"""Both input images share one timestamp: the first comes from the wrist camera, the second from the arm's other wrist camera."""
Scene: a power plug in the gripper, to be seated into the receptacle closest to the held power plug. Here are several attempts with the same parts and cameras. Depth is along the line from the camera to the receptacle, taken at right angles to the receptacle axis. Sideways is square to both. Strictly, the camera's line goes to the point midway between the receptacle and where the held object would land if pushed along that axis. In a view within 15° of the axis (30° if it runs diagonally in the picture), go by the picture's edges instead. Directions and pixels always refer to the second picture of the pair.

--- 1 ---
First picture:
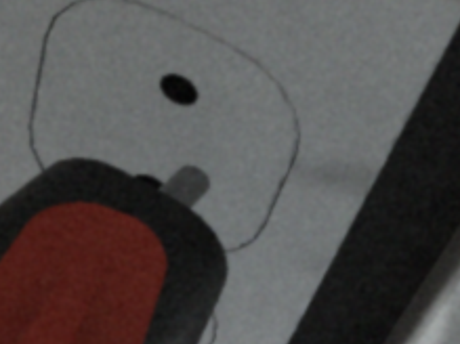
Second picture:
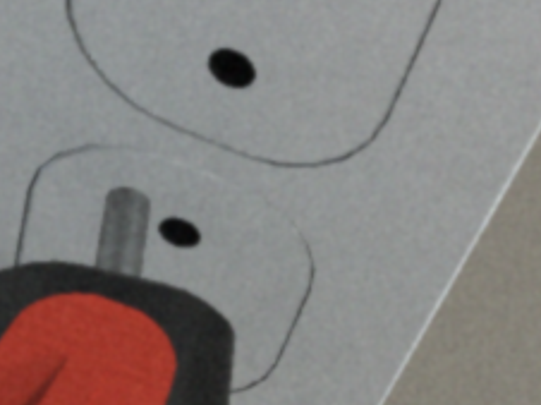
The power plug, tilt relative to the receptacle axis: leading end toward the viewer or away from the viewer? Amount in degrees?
7 degrees toward
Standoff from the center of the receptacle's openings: 5.5 mm

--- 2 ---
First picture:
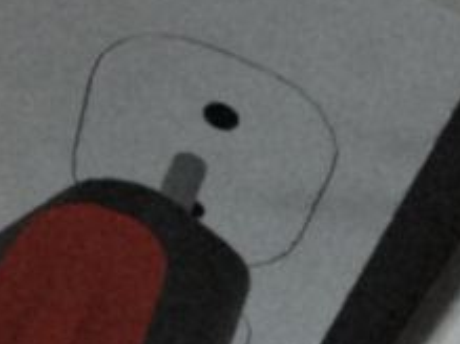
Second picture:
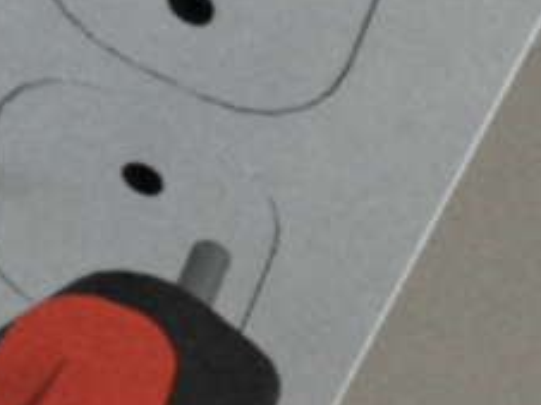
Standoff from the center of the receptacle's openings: 7.4 mm

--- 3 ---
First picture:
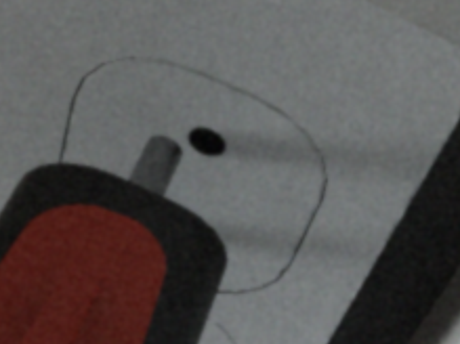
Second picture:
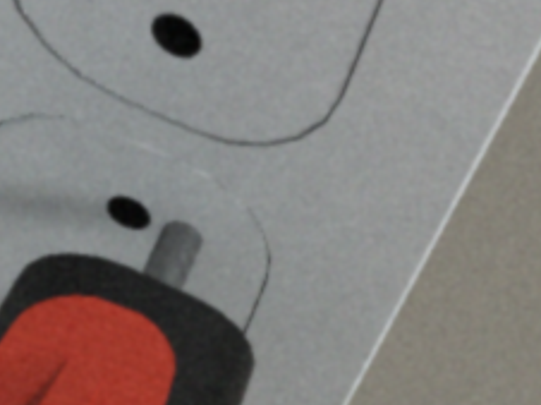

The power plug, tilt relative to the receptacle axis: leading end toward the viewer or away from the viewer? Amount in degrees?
0 degrees
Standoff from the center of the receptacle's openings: 1.7 mm

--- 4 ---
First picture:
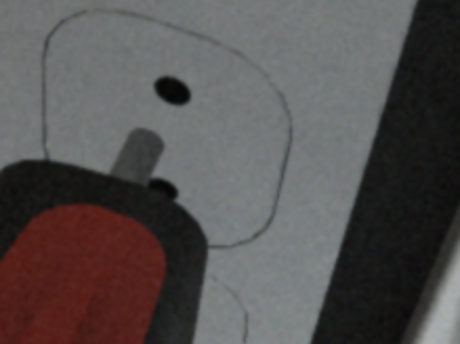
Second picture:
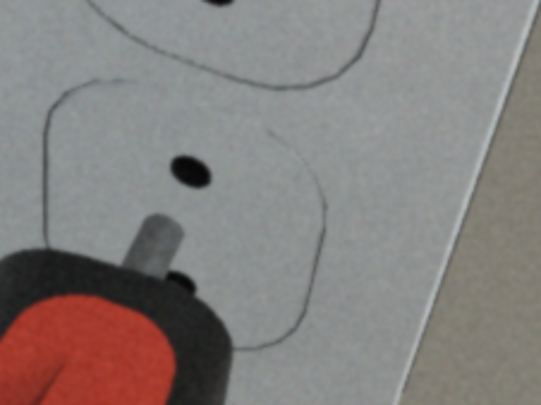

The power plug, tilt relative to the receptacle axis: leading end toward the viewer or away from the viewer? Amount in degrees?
0 degrees
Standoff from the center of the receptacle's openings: 10.4 mm

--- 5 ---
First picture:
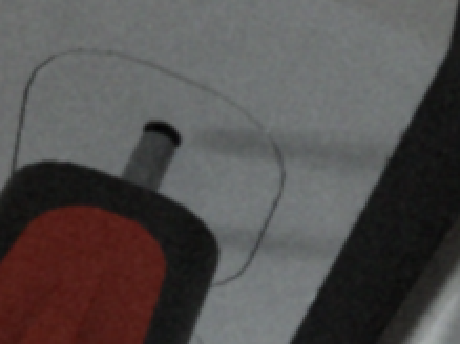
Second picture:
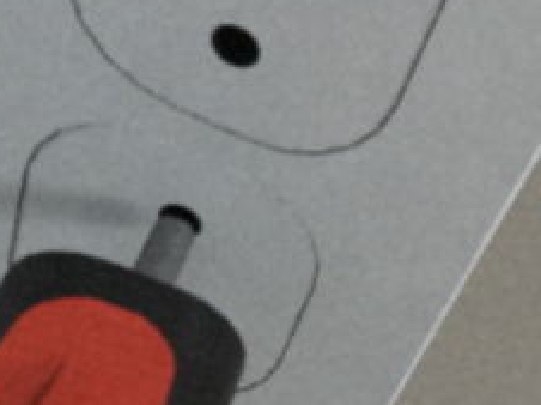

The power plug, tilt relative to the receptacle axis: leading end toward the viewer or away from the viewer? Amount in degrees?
0 degrees
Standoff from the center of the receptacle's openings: 1.7 mm

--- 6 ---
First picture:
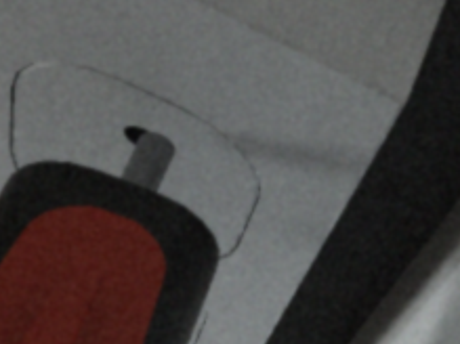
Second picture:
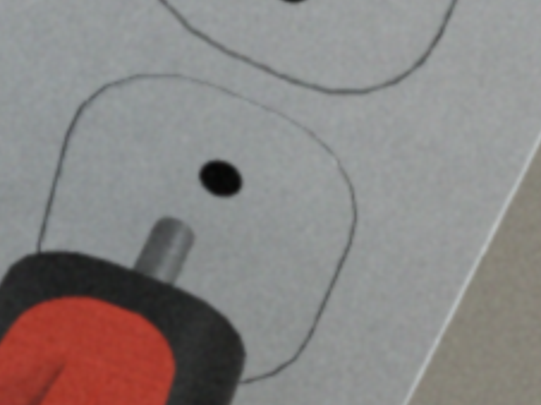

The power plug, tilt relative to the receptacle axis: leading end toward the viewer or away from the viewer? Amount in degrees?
13 degrees toward
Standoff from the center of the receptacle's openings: 4.5 mm
